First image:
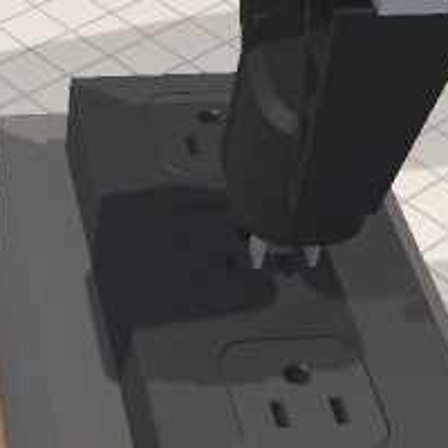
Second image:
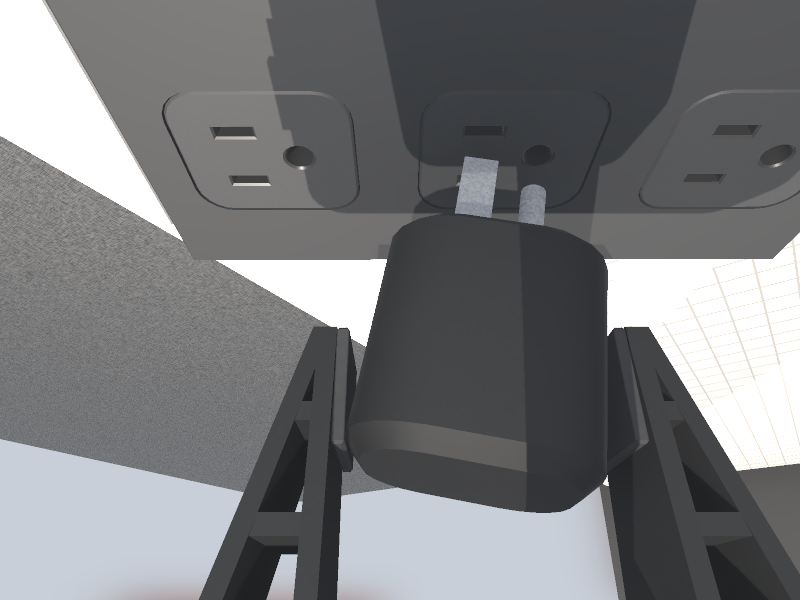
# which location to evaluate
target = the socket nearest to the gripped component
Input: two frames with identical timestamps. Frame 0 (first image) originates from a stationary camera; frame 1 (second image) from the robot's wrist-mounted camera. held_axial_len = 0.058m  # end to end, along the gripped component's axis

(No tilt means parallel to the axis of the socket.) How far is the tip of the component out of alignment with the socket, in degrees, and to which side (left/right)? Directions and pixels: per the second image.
10 degrees, right

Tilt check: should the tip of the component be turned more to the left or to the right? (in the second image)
left

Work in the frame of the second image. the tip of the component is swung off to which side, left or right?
right

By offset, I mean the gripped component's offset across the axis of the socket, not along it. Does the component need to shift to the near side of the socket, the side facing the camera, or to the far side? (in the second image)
near

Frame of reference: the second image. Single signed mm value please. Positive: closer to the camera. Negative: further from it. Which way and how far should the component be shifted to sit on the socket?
4.6

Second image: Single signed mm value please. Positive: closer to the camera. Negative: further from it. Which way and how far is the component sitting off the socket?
-4.6

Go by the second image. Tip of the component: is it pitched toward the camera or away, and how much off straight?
Away, 3°

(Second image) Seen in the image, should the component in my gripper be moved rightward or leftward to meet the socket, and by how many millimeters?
Rightward, 1.3 mm

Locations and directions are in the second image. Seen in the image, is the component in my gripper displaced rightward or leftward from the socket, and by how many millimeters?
Leftward, 1.3 mm

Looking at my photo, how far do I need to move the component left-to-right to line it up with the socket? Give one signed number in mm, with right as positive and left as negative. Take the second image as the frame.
+1.3 mm
